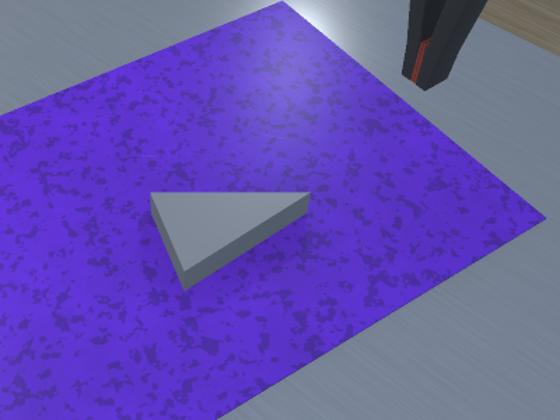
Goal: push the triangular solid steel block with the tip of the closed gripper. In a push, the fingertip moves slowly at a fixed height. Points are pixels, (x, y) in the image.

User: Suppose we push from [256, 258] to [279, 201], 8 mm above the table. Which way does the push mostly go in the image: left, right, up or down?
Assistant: up

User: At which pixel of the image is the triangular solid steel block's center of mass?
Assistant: [215, 227]

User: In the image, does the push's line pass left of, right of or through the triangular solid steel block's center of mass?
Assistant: Right of it

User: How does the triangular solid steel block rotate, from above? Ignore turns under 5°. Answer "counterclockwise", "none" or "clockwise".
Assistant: counterclockwise
